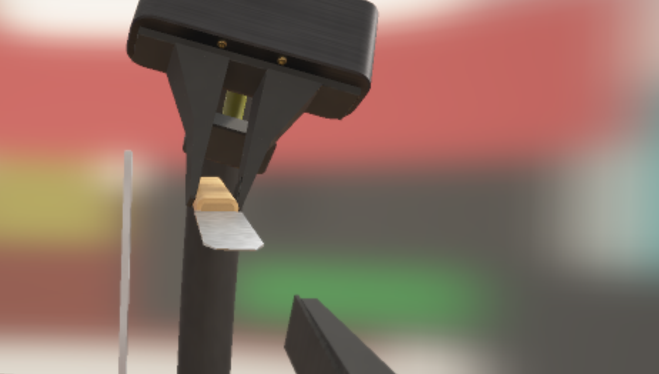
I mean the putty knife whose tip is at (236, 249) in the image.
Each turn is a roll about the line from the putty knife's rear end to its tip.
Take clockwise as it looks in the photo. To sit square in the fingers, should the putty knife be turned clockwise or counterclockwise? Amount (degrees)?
15° clockwise
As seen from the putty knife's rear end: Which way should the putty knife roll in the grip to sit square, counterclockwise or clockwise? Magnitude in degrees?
15° counterclockwise
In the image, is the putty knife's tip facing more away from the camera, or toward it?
toward
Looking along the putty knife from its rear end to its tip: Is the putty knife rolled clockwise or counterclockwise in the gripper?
clockwise
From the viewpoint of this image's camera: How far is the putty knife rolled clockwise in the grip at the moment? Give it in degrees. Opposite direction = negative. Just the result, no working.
-15
